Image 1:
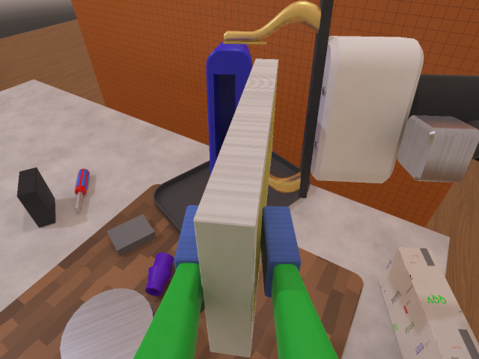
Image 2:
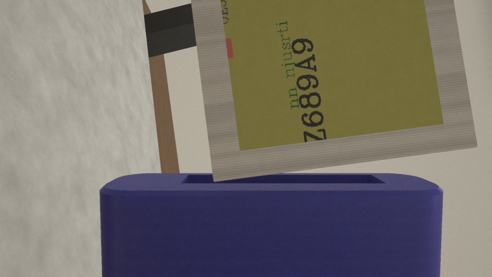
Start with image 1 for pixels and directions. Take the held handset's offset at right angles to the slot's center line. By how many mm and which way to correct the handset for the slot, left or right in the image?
22 mm left

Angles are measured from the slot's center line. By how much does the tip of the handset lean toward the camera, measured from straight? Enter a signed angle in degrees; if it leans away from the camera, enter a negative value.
7°

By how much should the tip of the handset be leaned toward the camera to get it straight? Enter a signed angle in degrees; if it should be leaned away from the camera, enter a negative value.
-7°

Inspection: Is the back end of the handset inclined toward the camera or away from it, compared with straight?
The back end is inclined 7° away from the camera.

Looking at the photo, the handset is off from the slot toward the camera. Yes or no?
Yes

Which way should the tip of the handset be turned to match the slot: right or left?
Left

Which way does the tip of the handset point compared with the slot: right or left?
Right

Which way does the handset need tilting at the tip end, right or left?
Left
